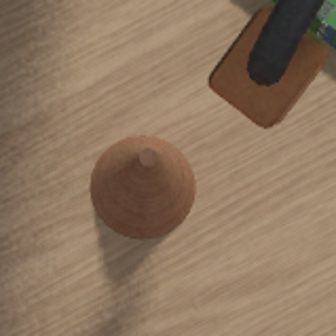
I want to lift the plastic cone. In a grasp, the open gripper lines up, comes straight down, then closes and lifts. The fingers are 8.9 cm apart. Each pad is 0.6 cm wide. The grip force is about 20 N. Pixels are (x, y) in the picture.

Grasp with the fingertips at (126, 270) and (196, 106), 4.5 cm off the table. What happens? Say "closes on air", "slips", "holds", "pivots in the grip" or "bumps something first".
slips
